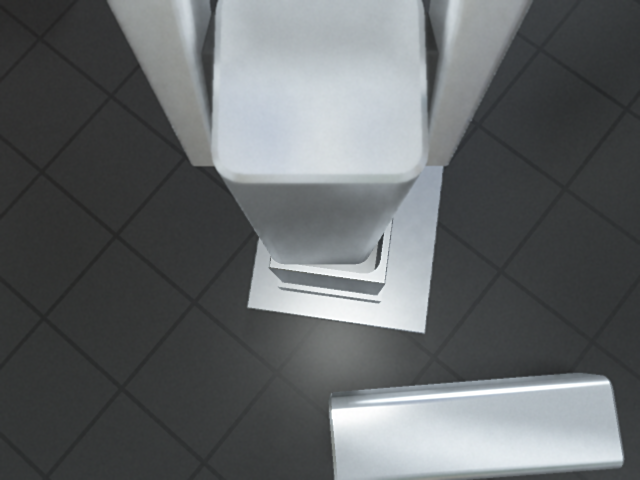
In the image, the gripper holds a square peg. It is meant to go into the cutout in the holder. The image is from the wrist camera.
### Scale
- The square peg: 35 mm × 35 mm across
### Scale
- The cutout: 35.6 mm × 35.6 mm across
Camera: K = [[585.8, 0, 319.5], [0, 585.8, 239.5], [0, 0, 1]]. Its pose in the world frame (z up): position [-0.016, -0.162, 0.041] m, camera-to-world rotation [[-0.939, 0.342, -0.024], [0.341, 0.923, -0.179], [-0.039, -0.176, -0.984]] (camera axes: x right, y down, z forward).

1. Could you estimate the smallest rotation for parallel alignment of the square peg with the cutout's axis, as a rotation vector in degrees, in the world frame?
[2, 2, 0]

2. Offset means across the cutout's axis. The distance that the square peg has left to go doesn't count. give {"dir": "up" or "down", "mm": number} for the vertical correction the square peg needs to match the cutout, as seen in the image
{"dir": "down", "mm": 1}

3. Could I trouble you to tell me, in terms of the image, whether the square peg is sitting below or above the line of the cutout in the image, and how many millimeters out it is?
Above, 1 mm

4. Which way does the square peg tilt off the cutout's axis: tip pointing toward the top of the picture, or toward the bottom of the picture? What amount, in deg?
0.9° up

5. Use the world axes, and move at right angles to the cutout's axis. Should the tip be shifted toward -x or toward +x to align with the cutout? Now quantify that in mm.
4 mm -x

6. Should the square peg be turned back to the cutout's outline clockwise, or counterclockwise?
clockwise

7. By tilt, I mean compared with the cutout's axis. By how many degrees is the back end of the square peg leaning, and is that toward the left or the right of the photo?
2.2°, toward the right.

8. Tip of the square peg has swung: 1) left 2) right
1

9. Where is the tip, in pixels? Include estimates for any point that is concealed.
(320, 215)

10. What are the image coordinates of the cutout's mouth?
(334, 218)

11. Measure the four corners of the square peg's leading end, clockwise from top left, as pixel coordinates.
(273, 169), (366, 169), (367, 261), (272, 261)

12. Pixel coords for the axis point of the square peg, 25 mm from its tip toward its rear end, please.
(320, 198)

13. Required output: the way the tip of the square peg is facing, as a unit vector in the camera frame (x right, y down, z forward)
[0.00, 0.16, 0.99]

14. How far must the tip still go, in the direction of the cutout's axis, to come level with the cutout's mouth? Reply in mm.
Unclear when looking along the axis: roughly 0 to 12 mm. A look from the side would help.

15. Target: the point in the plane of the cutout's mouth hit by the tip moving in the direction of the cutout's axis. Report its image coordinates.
(320, 215)

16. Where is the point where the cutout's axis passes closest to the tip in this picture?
(334, 218)
